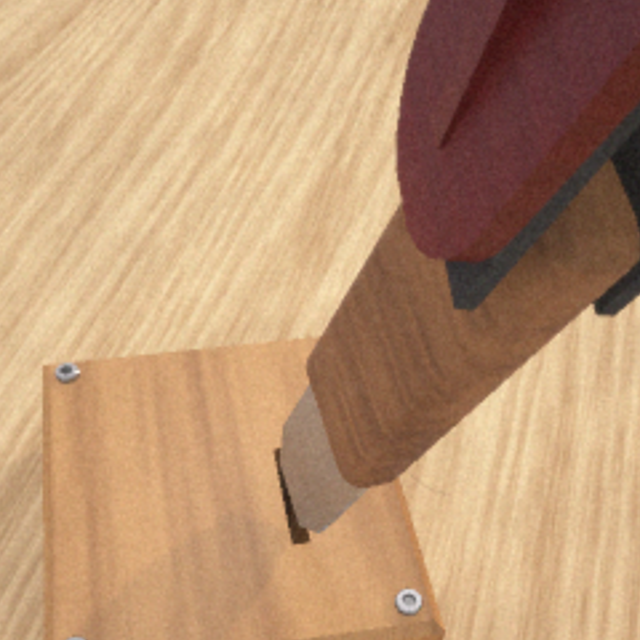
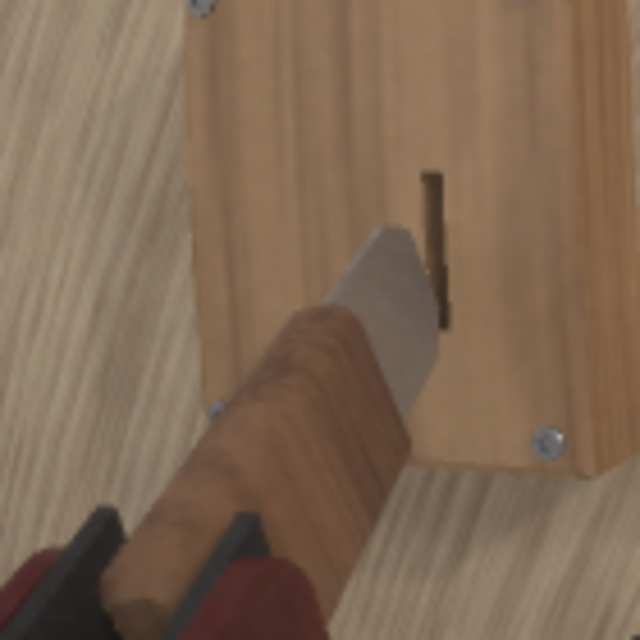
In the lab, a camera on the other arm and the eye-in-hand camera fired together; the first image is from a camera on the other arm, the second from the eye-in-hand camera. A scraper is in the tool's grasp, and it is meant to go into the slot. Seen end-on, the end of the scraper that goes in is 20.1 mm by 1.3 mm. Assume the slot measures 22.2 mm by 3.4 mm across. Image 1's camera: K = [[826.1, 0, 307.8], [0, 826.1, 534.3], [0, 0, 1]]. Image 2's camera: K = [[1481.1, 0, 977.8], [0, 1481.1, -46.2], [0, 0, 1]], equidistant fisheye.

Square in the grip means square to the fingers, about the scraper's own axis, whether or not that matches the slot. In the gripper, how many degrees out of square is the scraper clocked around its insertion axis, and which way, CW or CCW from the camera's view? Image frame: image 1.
10° CCW

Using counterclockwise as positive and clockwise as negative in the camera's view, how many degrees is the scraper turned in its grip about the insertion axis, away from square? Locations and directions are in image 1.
+10°

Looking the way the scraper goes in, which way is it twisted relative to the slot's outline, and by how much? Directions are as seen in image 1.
Counterclockwise, 10°

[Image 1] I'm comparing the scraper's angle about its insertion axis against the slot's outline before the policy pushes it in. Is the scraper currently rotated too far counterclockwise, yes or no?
Yes.

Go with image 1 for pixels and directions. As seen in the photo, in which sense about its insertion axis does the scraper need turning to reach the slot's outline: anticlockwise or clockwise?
clockwise

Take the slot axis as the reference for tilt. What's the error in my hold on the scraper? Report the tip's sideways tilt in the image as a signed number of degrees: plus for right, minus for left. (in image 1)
-15°

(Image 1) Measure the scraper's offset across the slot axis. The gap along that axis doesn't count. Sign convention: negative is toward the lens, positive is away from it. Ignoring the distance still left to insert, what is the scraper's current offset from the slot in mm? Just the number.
-2.1

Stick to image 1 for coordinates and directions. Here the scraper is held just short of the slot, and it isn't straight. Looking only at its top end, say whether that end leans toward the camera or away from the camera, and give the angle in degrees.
Toward the camera, 16°

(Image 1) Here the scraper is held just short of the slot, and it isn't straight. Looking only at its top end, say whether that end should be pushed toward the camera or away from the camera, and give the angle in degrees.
Away from the camera, 16°

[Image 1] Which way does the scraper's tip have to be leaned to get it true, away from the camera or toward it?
Toward
